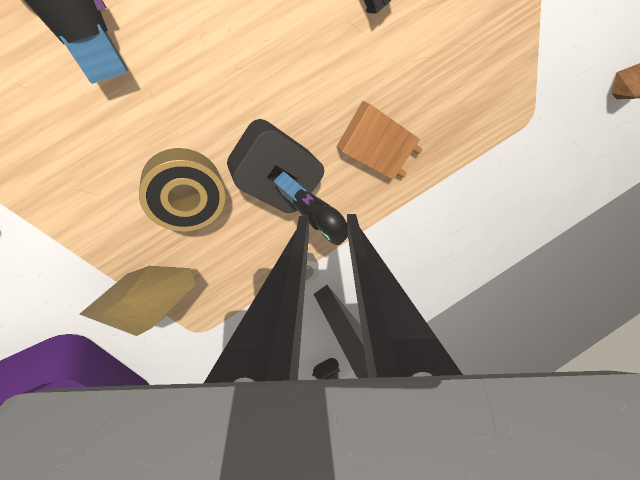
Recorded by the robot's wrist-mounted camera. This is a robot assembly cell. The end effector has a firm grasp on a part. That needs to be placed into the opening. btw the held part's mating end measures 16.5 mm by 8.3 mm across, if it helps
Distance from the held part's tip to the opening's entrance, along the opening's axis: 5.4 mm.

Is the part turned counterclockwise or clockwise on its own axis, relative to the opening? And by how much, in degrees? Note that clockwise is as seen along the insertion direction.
clockwise, 22°
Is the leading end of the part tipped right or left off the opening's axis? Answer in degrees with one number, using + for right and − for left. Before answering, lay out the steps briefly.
Leading end at (282,182)
30 mm back along its center line: (317,213)
If it were straight, that would be at (298,206)
The difference has a component of 21.8 px right
At about 1.75 px/mm, that's 21.8 / 1.75 = 12.5 mm
Its tail end leans asin(12.5 / 30) = 25° that way, so its leading end points left
Final answer: -25
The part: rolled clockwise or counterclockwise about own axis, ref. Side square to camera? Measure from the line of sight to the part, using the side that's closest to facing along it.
clockwise
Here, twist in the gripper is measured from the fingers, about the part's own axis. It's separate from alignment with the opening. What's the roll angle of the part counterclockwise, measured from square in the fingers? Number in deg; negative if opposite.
10
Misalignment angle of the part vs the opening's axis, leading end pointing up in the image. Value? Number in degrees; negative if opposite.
19
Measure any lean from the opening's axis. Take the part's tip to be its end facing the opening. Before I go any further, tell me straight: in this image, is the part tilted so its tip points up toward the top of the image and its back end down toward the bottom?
Yes
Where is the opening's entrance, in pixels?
(282,178)
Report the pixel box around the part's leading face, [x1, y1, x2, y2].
[273, 171, 290, 192]
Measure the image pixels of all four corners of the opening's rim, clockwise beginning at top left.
(275,164), (298,179), (289,191), (266,178)
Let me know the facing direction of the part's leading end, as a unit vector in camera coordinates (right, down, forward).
[-0.71, -0.63, 0.32]
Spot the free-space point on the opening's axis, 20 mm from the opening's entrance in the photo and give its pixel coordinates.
(292,192)
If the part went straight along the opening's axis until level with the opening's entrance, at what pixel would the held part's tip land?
(279,179)
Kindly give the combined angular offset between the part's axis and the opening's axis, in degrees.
32°
